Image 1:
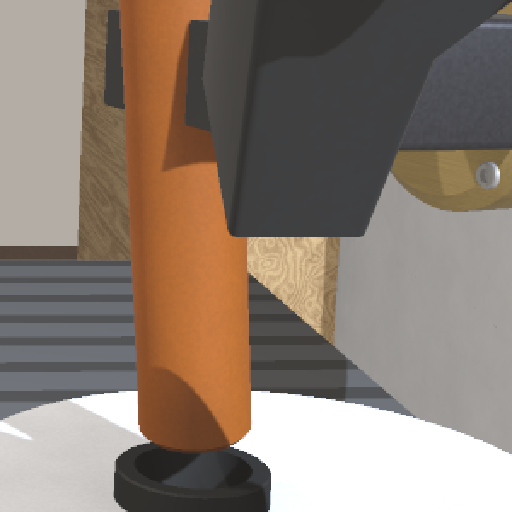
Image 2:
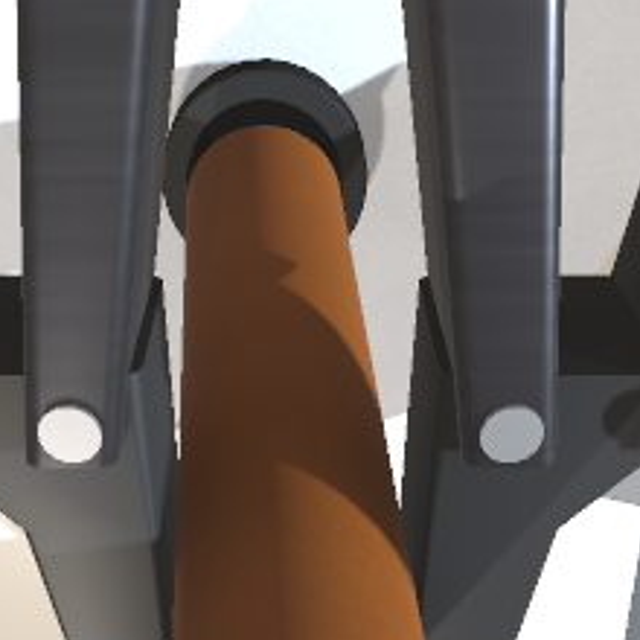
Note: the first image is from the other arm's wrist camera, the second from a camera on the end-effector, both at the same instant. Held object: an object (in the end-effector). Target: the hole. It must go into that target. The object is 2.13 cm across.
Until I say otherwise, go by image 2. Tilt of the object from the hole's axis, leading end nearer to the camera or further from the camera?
Nearer
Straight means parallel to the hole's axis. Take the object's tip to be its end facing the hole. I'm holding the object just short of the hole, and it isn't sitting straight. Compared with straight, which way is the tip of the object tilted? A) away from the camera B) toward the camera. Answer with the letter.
B
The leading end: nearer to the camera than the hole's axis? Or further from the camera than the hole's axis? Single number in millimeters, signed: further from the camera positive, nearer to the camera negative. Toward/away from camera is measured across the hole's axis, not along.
-0.1
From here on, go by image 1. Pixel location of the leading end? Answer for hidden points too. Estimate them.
[194, 431]
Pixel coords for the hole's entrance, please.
[192, 466]
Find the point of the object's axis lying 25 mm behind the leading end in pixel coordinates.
[190, 308]
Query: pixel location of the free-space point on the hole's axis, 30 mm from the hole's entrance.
[200, 314]
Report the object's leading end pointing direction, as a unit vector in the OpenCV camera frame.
[0.06, 0.96, 0.26]
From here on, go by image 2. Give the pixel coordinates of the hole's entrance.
[264, 183]
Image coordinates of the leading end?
[263, 199]
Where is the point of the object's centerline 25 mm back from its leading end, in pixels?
[270, 293]
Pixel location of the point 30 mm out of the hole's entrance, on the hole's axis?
[259, 264]
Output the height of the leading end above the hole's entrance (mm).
7.0
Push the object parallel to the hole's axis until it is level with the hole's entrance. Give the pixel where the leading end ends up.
[264, 182]
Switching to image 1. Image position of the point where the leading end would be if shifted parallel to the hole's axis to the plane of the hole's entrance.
[193, 466]
